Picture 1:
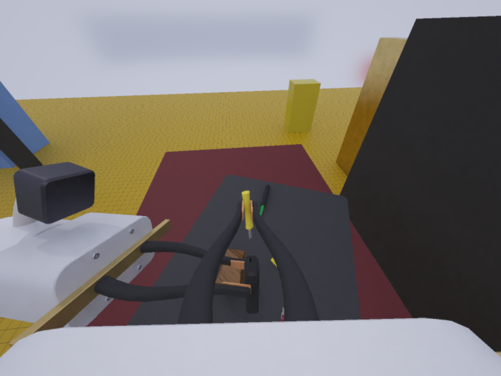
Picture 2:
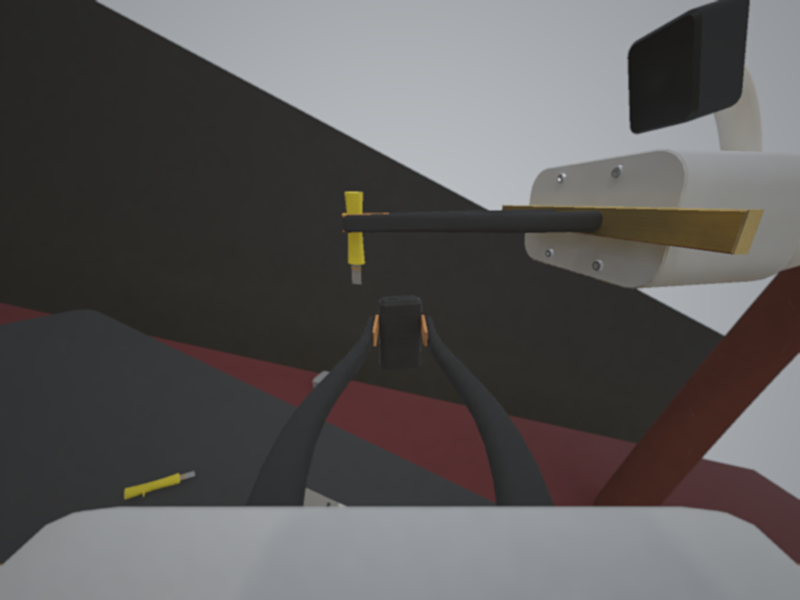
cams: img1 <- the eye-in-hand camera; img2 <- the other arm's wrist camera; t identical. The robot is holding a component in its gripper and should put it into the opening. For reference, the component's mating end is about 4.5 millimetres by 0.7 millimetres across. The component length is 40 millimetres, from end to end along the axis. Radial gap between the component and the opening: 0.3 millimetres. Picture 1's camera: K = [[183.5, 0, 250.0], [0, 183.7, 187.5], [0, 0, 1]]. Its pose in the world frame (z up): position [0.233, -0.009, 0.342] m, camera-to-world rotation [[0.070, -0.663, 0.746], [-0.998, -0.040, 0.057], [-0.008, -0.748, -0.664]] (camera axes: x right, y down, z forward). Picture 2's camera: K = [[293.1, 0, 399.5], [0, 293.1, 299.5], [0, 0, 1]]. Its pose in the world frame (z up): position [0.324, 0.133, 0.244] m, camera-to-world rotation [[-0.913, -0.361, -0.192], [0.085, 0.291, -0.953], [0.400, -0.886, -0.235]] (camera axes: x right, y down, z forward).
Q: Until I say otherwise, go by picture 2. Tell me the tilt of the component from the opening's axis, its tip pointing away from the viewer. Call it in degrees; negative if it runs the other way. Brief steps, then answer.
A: If it were straight, the component would be seen about 75° from end-on
It's seen about 69° from end-on
Its tail end leans 75 - 69 = 6° toward the viewer, so its tip points away from the viewer
Answer: 6
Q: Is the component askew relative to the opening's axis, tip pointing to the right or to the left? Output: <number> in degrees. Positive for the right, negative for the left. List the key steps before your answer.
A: Tip at (357,283)
30 mm back along its center line: (354,218)
If it were straight, that would be at (353,217)
The difference has a component of 1.1 px to the right
At about 2.33 px/mm, that's 1.1 / 2.33 = 0.5 mm
Its tail end leans asin(0.5 / 30) = 1° that way, so its tip points to the left
Answer: -1
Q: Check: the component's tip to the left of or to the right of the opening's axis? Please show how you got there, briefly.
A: Tip at (357,283), opening at (392,298)
Gap along the axis ≈ 8.4 mm
Pushed straight in, it lands at (357,300)
Its miss has a component of 35.0 px to the left
Scale that way ≈ 2.08 px/mm
Offset = 35.0 / 2.08 = 16.8 mm
Answer: Left
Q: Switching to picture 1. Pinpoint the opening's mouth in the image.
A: (250,259)
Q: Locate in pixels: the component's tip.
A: (250,237)
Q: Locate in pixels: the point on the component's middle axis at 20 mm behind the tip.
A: (248,216)
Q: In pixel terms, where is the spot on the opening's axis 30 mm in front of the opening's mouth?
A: (250,224)
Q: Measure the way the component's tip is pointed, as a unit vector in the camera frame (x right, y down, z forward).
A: [0.10, 0.94, 0.31]
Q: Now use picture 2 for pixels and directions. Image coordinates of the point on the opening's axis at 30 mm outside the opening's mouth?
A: (392,236)
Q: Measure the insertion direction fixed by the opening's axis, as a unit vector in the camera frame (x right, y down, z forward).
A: [0.00, 0.95, 0.32]
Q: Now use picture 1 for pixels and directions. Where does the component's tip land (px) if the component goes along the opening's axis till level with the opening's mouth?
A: (250,246)
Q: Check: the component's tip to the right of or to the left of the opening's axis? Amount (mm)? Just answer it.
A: 0.3 mm right
